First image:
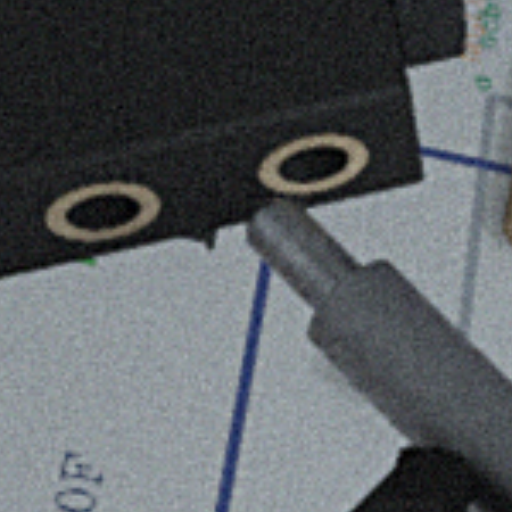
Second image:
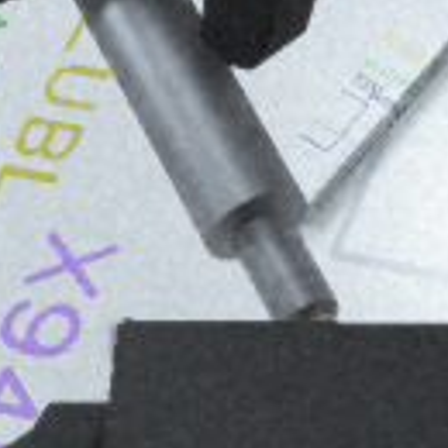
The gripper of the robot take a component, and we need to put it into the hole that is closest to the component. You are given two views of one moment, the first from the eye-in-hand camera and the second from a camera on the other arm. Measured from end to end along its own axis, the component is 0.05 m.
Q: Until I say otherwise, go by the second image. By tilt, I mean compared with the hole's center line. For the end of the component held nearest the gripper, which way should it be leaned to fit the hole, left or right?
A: right
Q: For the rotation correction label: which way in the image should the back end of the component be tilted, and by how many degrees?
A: Right, 28.3°
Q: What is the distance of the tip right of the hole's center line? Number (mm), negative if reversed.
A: 5
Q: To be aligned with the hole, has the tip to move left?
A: yes
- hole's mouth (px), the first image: (313, 164)
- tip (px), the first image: (264, 215)
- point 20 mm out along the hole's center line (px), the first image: (364, 373)
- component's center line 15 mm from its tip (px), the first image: (382, 333)
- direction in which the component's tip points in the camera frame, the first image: [-0.71, -0.66, 0.26]
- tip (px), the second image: (314, 328)
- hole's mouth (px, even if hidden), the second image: (249, 365)
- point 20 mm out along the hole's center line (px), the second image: (265, 155)
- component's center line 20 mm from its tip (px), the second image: (213, 146)
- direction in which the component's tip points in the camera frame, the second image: [0.50, 0.76, -0.42]
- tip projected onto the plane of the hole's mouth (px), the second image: (312, 367)
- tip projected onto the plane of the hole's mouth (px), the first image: (256, 179)
